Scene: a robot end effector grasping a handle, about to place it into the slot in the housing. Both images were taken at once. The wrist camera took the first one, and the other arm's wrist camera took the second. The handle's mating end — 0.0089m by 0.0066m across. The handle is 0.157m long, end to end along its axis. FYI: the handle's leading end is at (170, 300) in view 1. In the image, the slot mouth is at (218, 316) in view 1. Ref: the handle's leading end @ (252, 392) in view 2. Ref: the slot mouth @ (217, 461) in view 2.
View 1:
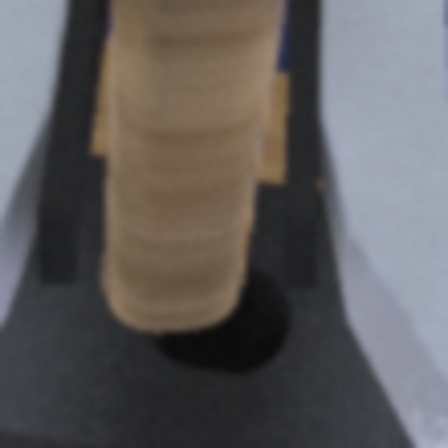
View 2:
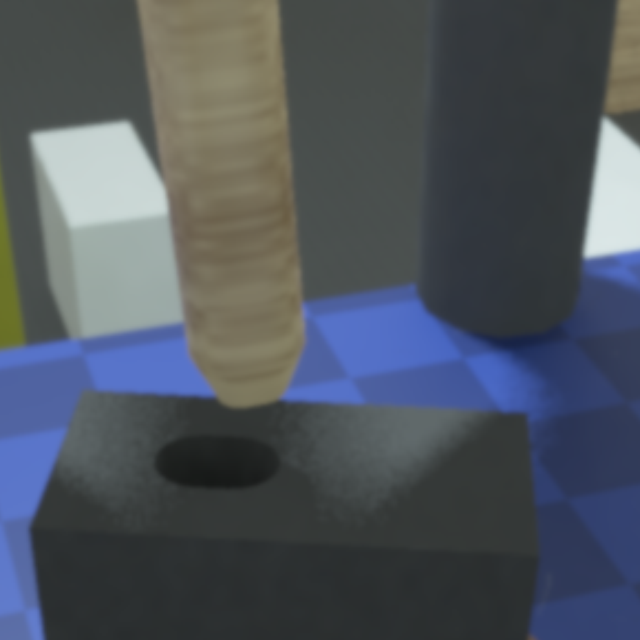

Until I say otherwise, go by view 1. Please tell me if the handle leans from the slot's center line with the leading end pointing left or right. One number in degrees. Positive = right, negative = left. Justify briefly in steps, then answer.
Leading end at (170, 300)
30 mm back along its center line: (187, 123)
If it were straight, that would be at (140, 128)
The difference has a component of 46.5 px right
At about 17.69 px/mm, that's 46.5 / 17.69 = 2.6 mm
Its back end leans asin(2.6 / 30) = 5° that way, so its leading end points left
Final answer: -5

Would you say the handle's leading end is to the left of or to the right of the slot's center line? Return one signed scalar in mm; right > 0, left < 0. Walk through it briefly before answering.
Leading end at (170, 300), slot at (218, 316)
Gap along the axis ≈ 5.7 mm
Pushed straight in, it lands at (175, 327)
Its miss has a component of 43.7 px left
Scale that way ≈ 14.71 px/mm
Offset = 43.7 / 14.71 = 3.0 mm
Final answer: -3.0

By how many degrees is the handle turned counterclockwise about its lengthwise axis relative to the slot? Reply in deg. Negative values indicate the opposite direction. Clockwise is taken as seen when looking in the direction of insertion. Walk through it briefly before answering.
Across its leading end, its midline runs from (130, 304) to (210, 296)
Matched to the slot, that would run from (131, 292) to (210, 308)
So it's rolled about 17° counterclockwise
Final answer: 17
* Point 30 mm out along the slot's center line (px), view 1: (196, 152)
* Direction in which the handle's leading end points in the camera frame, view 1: [-0.04, 0.52, 0.85]
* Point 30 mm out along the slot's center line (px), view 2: (205, 77)
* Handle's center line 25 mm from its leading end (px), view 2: (215, 65)
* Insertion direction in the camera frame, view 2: [-0.02, 0.78, 0.62]
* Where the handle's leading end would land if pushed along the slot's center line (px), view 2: (252, 454)

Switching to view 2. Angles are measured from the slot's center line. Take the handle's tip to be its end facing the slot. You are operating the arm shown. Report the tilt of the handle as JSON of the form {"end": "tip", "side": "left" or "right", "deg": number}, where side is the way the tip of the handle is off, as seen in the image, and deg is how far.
{"end": "tip", "side": "right", "deg": 5}

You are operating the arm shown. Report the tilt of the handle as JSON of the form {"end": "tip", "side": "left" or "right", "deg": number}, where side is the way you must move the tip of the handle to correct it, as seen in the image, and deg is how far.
{"end": "tip", "side": "left", "deg": 5}

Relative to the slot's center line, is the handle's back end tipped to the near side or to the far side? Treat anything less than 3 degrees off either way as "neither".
neither
